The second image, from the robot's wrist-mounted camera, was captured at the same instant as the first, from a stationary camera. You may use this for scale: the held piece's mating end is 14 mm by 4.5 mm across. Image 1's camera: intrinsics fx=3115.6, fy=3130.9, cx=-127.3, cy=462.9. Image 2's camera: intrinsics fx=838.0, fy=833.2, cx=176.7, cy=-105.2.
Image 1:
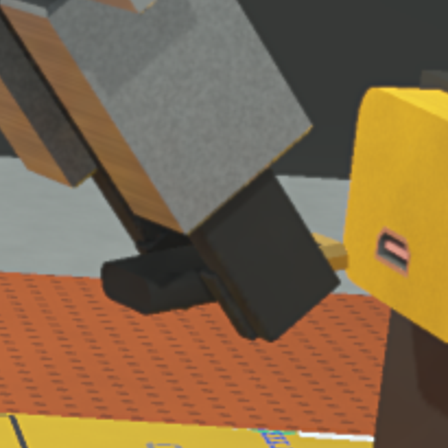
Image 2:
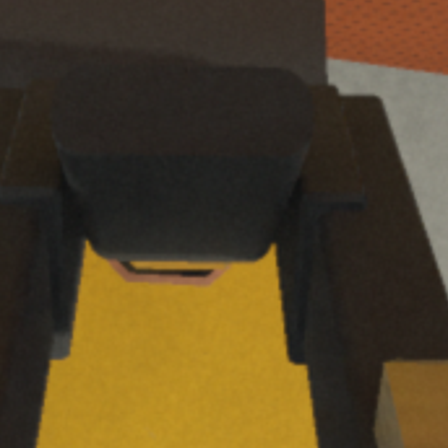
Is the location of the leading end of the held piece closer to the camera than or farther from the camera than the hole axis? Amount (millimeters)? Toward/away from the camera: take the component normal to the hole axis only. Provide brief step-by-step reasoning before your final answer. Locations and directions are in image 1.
Tip at [329, 249], hole at [393, 250]
Gap along the axis ≈ 13.0 mm
Pushed straight in, it lands at [394, 251]
Its miss has a component of 1.6 px closer to the camera
Scale that way ≈ 2.15 px/mm
Offset = 1.6 / 2.15 = 0.7 mm
Final answer: Closer, 0.7 mm
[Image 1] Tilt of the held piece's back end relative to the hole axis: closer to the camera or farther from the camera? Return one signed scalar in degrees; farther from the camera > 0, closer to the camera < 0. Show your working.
If it were straight, the held piece would be seen about 68° from end-on
It's seen about 61° from end-on
Its back end leans 68 - 61 = 7° closer to the camera, so its tip points farther from the camera
Final answer: -7
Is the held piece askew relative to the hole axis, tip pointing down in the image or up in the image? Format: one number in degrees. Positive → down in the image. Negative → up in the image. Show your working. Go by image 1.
Tip at [329, 249]
30 mm back along its center line: [186, 276]
If it were straight, that would be at [175, 243]
The difference has a component of 32.3 px down in the image
At about 5.53 px/mm, that's 32.3 / 5.53 = 5.8 mm
Its back end leans asin(5.8 / 30) = 11° that way, so its tip points up in the image
Final answer: -11
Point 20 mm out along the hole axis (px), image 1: [292, 246]
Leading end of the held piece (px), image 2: [180, 248]
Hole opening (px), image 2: [168, 255]
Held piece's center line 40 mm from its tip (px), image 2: [182, 121]
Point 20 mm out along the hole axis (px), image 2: [198, 245]
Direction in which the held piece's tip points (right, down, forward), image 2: [0.00, 0.59, 0.81]
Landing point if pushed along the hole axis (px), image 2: [162, 254]
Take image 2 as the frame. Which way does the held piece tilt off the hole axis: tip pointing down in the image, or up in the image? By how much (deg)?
Down, 10 degrees
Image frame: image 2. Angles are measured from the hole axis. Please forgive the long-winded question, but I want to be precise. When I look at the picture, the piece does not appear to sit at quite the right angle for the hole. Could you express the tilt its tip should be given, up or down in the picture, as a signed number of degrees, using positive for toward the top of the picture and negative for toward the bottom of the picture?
+10°
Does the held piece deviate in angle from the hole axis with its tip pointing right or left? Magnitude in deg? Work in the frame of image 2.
Right, 9 degrees
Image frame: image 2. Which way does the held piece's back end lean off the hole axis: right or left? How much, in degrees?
Left, 9 degrees
